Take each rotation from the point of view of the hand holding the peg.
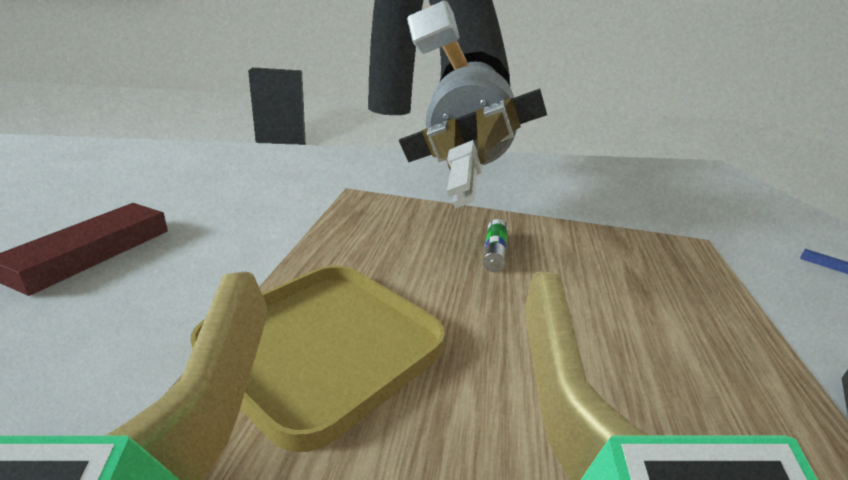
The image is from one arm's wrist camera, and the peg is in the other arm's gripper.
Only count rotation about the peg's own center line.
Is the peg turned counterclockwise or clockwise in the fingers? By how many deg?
3 degrees clockwise
